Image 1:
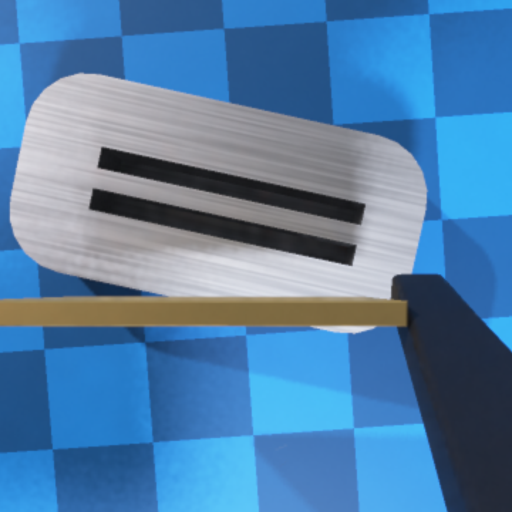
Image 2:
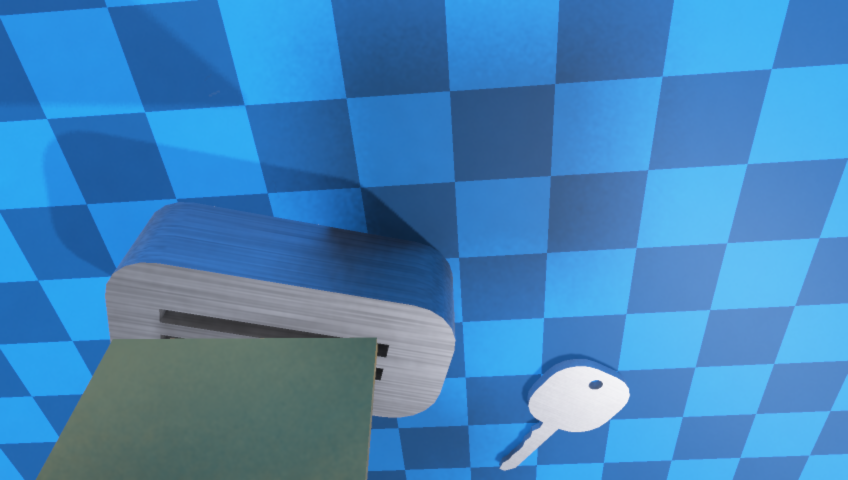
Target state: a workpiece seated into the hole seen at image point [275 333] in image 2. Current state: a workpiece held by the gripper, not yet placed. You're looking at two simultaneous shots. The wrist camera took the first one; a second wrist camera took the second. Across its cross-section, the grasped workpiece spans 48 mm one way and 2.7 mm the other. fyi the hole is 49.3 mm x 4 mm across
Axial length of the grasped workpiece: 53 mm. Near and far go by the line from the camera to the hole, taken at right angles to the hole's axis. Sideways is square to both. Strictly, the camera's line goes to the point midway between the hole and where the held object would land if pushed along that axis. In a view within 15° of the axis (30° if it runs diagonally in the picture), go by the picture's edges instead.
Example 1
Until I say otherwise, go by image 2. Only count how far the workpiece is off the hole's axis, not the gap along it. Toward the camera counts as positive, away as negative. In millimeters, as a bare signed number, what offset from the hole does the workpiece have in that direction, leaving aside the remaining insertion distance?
12.4
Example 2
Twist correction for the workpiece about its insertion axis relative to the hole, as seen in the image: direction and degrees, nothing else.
clockwise 12°
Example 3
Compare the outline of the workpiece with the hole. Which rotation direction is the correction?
Clockwise
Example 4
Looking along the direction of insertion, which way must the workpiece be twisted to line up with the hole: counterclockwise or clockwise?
clockwise
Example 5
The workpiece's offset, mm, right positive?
-5.0 mm
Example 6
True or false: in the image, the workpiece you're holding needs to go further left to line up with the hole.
False
